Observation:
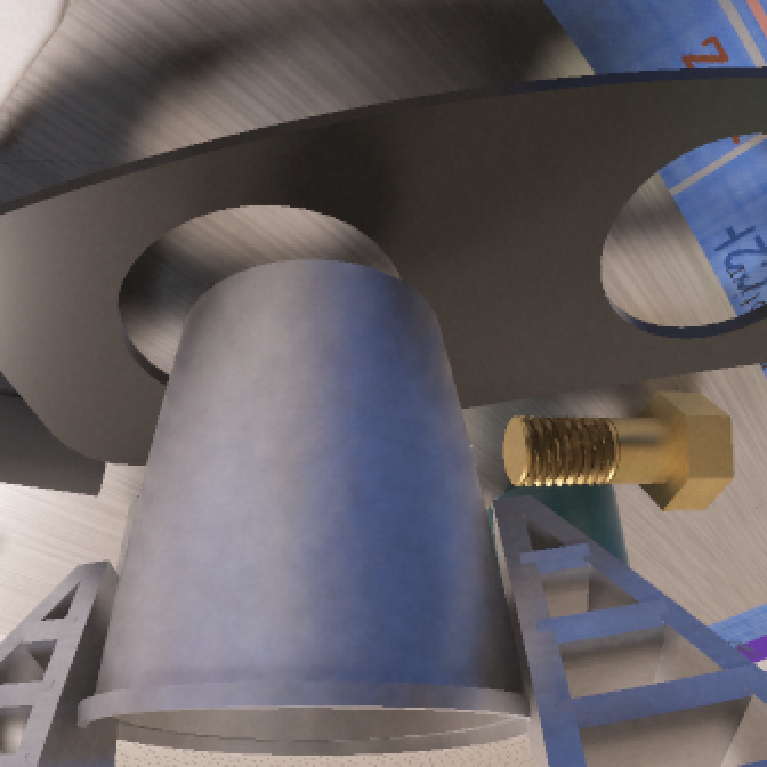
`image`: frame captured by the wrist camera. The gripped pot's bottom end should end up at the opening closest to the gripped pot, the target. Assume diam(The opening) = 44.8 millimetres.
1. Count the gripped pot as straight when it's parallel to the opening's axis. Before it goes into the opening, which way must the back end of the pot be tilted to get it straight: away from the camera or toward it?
The back end must be tilted 7.4° toward the camera.
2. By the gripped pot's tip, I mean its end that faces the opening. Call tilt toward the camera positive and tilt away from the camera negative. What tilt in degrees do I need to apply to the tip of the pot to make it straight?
-7.4°
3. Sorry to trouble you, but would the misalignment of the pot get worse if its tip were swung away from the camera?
No
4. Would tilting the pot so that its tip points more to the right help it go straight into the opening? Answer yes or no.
no
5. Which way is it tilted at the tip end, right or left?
right
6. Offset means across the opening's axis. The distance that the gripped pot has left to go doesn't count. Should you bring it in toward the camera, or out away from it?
Out away from it
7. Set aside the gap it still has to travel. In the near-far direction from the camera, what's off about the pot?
It's too near the camera.
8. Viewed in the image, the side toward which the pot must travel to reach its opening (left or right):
Left
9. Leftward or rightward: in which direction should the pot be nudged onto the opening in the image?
Leftward
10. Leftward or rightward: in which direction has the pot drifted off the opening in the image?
Rightward
